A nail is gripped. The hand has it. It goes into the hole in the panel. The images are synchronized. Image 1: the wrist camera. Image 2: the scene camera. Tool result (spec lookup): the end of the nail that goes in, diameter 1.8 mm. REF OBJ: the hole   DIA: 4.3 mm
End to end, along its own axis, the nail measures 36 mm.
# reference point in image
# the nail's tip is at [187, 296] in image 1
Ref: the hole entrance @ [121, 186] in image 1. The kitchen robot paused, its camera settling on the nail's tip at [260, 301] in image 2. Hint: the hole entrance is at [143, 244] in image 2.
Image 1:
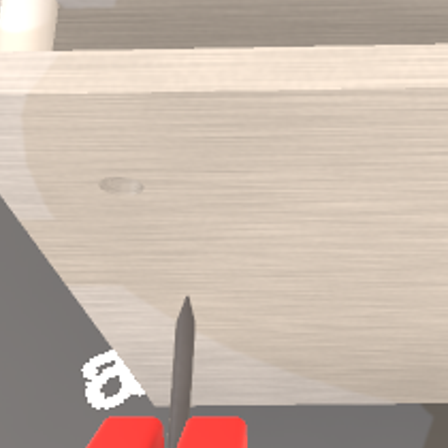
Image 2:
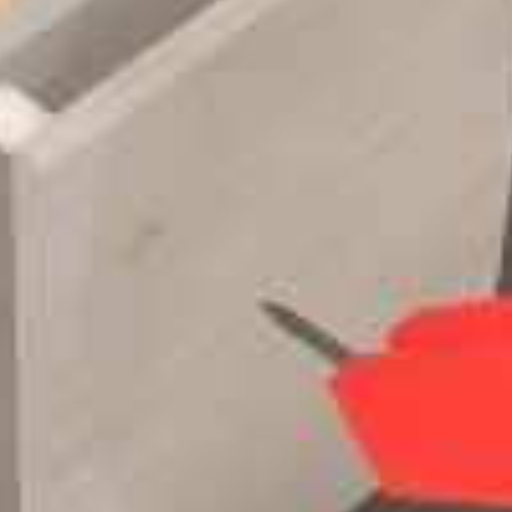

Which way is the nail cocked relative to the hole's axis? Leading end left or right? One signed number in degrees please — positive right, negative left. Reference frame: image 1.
-1

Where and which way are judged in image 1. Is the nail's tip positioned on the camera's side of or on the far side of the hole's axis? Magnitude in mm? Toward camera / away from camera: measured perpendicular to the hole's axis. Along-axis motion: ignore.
4 mm to the far side
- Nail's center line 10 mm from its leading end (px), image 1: [180, 398]
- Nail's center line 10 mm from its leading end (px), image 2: [342, 357]
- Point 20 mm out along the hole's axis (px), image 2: [304, 367]
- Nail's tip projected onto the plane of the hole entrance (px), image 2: [189, 247]
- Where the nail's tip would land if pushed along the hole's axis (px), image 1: [195, 207]

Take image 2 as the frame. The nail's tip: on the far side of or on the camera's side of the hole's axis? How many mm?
8 mm to the far side

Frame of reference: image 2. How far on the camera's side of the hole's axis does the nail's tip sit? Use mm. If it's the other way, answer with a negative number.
-8
